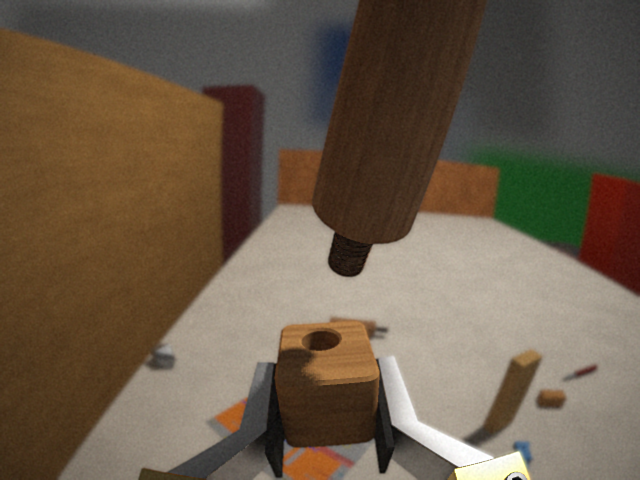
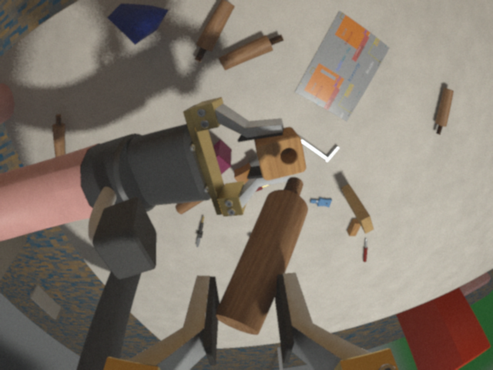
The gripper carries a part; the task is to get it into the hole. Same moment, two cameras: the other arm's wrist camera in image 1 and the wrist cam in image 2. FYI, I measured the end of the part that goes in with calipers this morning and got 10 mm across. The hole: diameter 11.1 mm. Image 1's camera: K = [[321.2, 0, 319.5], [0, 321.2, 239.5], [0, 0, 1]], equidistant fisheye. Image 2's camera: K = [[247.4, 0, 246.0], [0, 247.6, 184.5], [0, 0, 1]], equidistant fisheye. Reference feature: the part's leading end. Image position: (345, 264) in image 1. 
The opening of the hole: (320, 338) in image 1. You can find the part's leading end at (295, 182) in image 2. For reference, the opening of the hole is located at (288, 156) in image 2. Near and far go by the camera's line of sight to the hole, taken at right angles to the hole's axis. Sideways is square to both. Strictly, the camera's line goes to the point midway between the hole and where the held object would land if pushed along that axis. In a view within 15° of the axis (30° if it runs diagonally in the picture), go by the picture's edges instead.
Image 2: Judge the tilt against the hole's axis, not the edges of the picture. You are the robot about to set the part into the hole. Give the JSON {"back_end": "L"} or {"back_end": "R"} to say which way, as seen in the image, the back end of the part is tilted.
{"back_end": "L"}
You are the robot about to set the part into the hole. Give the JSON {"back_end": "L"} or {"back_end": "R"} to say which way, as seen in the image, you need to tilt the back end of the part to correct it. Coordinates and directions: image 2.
{"back_end": "R"}
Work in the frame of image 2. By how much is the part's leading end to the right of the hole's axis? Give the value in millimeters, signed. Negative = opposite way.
-3.5
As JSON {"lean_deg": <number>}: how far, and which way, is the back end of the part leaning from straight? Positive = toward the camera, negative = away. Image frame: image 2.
{"lean_deg": -5.2}
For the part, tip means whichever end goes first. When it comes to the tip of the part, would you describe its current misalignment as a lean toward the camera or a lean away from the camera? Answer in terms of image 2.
Toward
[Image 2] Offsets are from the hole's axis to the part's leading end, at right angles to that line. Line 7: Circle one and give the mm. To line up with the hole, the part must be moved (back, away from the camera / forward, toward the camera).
Forward, toward the camera, 6.9 mm
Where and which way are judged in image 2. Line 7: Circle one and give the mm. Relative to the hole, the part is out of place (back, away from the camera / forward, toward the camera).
Back, away from the camera, 6.9 mm
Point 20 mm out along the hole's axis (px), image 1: (316, 274)
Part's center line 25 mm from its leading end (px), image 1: (371, 182)
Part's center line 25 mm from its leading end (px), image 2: (282, 215)
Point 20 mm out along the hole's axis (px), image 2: (295, 168)
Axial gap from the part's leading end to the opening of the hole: 23.2 mm
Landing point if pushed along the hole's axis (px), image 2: (288, 167)
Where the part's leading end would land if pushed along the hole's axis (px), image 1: (346, 340)
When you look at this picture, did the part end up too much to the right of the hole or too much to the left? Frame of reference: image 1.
right
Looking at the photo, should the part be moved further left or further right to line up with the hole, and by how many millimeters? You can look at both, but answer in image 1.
Further left, 7.6 mm
